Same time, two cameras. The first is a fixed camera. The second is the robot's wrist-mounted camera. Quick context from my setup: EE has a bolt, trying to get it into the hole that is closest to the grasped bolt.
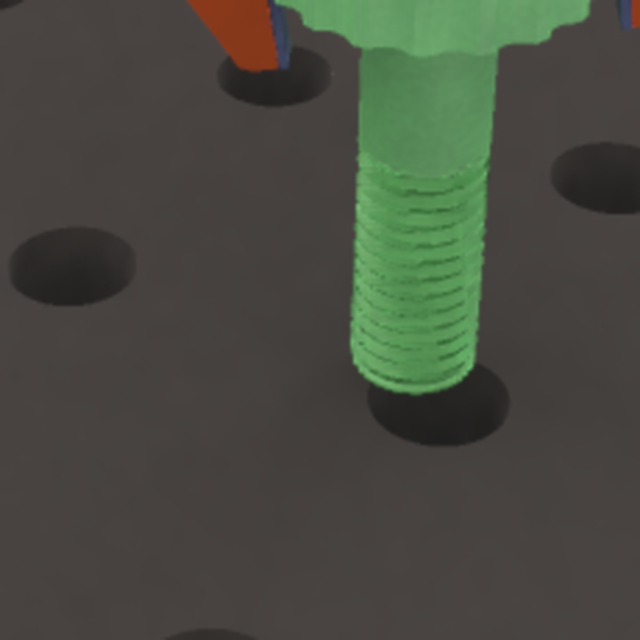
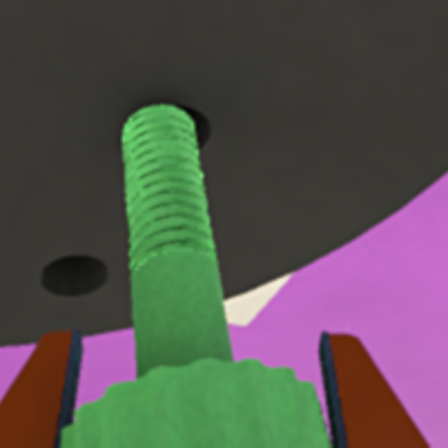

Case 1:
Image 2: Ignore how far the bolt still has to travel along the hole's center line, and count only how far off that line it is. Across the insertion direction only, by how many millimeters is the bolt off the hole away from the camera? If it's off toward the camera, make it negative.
-4.0 mm
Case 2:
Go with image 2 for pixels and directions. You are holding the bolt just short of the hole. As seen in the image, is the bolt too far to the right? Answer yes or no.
No
